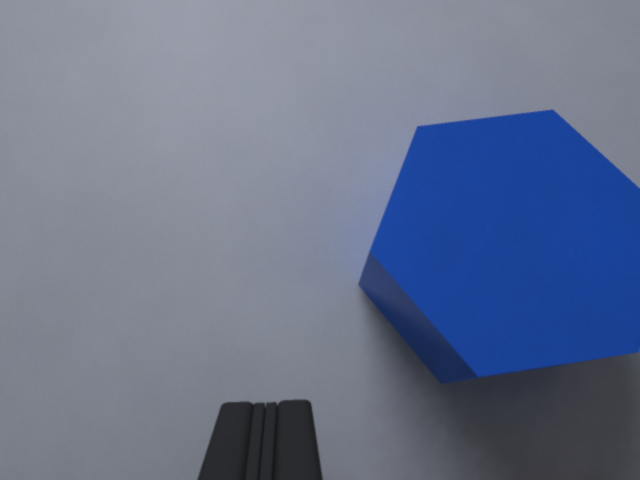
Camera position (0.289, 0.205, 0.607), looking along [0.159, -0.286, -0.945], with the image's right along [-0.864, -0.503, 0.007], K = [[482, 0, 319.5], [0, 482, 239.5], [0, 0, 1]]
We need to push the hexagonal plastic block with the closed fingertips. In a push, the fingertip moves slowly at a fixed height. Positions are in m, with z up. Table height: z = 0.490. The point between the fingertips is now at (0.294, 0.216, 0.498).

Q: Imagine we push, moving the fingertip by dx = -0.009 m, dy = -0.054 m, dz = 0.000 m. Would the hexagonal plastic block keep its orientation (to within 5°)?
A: No.
